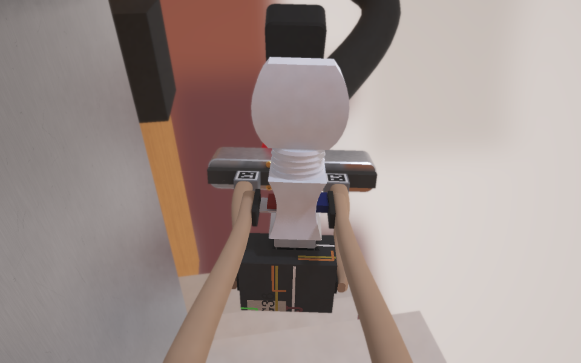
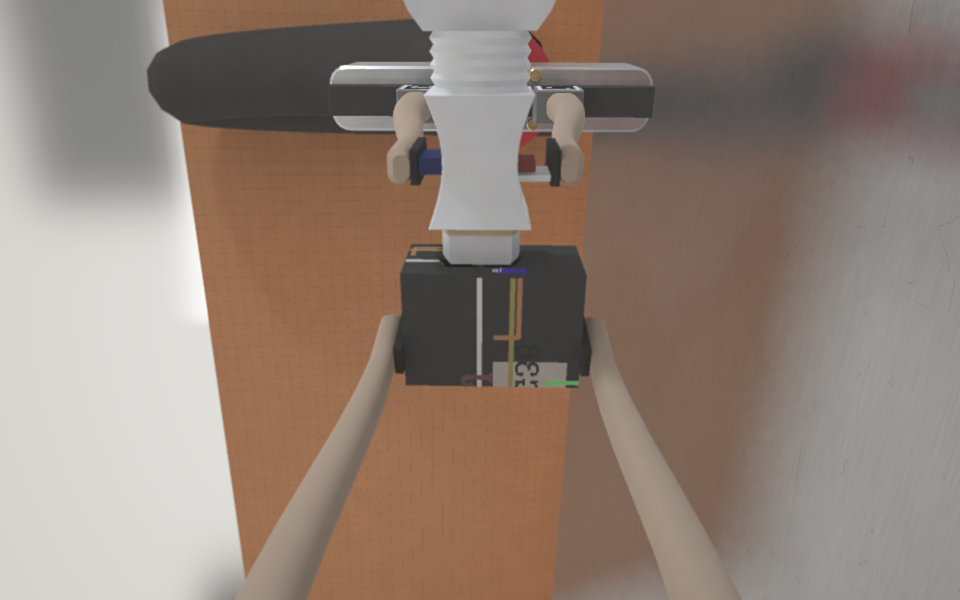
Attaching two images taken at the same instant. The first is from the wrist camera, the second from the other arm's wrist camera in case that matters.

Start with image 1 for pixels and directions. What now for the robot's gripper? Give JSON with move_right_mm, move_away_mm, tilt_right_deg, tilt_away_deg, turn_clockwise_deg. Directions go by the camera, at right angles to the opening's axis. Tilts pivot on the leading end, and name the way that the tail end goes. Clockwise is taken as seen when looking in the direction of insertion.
{"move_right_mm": 0.3, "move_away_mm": 0.1, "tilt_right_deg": 0, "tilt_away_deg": 0, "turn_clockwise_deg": 0}
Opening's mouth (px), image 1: (295,244)
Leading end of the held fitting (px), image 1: (294,244)
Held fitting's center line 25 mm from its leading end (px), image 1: (296,195)
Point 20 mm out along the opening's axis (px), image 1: (296,206)
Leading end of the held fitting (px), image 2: (480,260)
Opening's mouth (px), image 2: (479,261)
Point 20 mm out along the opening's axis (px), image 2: (479,173)
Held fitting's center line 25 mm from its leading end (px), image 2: (480,149)
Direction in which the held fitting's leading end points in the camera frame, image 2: [0.00, 0.91, 0.41]
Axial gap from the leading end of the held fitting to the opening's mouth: 0.2 mm
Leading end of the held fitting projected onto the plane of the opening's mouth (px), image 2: (480,261)
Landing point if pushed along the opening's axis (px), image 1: (294,244)
